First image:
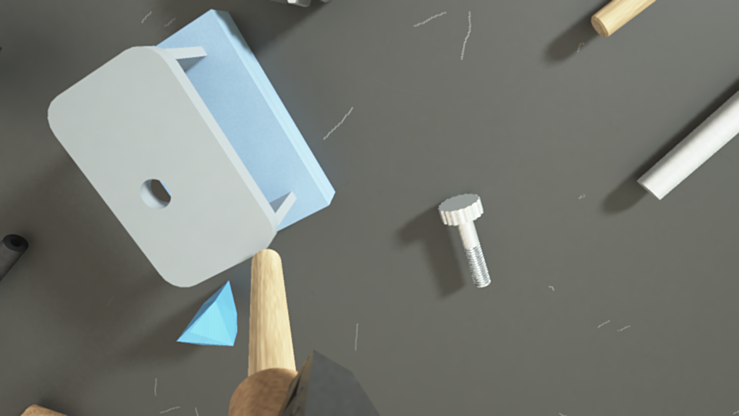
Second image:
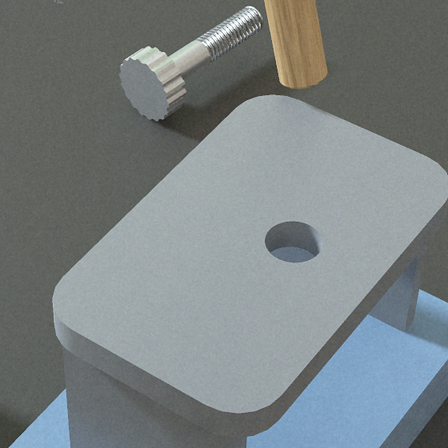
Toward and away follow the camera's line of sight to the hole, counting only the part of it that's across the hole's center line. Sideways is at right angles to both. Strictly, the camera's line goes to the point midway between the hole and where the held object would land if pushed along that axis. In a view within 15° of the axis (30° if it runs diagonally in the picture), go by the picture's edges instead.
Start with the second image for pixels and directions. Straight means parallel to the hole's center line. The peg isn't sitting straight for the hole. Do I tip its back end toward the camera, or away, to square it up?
Toward

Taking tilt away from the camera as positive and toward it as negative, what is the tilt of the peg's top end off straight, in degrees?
+12°

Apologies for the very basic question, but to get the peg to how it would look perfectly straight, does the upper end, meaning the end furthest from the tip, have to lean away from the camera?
No

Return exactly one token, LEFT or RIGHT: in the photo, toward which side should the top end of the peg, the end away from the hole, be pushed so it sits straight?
RIGHT

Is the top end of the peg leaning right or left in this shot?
Left.

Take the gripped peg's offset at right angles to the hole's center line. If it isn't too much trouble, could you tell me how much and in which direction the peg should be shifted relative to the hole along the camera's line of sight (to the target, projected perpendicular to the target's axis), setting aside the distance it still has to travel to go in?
34 mm toward the camera

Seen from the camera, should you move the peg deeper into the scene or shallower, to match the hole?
Shallower
